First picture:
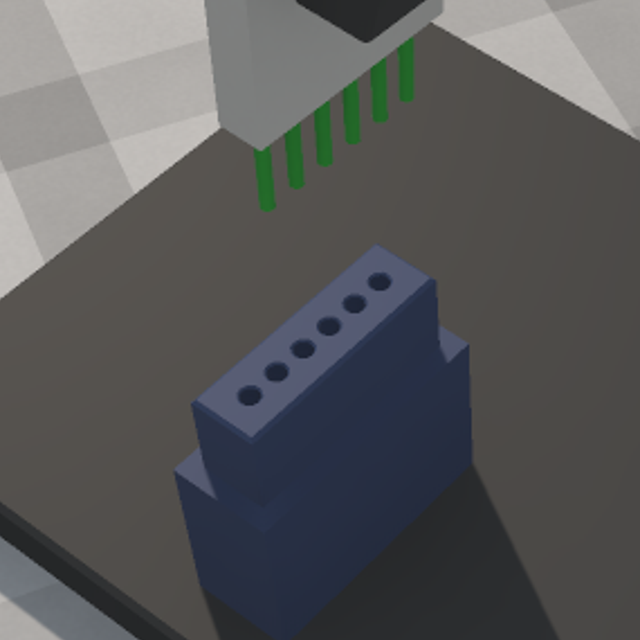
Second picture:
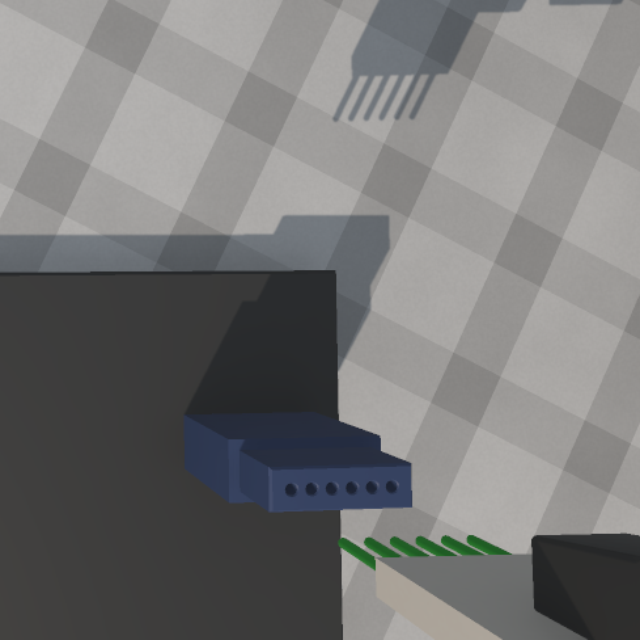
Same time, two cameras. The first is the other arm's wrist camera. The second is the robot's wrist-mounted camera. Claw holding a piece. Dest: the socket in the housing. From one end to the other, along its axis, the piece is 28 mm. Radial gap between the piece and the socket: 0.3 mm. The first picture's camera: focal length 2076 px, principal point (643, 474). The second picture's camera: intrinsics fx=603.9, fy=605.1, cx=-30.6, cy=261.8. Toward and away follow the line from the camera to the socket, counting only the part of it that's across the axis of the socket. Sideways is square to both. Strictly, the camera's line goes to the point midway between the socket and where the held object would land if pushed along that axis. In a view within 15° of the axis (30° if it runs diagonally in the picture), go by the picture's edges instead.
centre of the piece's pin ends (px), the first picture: (339, 149)
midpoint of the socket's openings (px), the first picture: (316, 337)
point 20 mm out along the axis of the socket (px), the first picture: (296, 182)
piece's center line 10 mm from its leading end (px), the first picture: (333, 60)
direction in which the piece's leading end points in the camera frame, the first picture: [-0.07, 0.60, 0.79]
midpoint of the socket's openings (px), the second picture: (342, 488)
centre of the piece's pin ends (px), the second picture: (407, 541)
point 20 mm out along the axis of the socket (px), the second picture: (444, 541)
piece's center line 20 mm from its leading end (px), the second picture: (558, 626)
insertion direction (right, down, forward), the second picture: [-0.06, 0.02, 1.00]
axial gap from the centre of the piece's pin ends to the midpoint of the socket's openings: 20.0 mm
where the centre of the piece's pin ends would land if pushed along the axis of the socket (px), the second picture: (313, 488)
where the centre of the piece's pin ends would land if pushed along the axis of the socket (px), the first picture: (354, 305)
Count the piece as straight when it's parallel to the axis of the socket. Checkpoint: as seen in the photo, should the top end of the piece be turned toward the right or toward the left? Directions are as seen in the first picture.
left
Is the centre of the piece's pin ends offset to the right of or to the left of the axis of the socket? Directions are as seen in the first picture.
right
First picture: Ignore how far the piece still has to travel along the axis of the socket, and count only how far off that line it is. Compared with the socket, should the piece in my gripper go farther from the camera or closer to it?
It should go closer to the camera.
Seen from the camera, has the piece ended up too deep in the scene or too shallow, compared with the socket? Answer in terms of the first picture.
Too deep
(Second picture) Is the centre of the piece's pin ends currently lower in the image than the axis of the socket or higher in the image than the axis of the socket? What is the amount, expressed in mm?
lower, 2.4 mm
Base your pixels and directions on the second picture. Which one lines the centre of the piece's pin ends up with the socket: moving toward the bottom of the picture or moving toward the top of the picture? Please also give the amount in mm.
up, 2.4 mm
